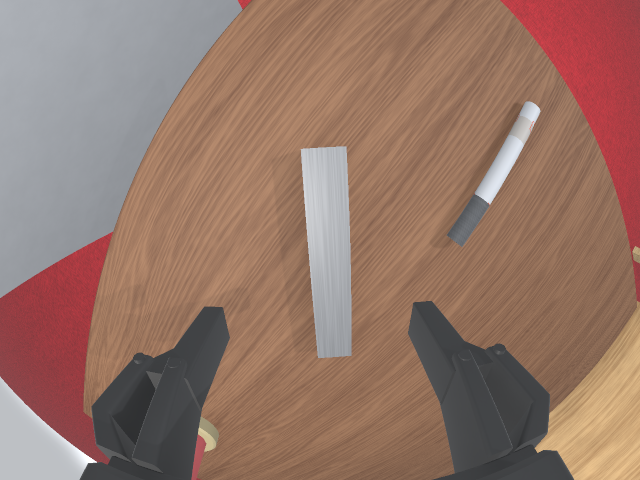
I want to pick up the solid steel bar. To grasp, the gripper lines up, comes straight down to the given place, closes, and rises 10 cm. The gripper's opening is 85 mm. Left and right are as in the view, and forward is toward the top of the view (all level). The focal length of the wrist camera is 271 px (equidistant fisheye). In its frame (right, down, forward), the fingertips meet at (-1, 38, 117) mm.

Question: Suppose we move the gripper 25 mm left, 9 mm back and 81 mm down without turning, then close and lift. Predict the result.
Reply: A finger hits the solid steel bar on the way in.

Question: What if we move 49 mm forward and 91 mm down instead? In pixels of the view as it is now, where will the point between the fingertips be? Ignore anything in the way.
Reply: (316, 185)

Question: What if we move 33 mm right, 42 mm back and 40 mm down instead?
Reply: (368, 338)

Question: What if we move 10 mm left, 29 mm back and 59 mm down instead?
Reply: (302, 307)

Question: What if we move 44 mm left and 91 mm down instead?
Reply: (258, 251)

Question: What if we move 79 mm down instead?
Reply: (316, 257)

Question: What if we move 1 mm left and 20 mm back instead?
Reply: (316, 356)

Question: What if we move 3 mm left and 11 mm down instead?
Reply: (311, 310)

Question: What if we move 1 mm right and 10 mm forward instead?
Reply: (320, 306)
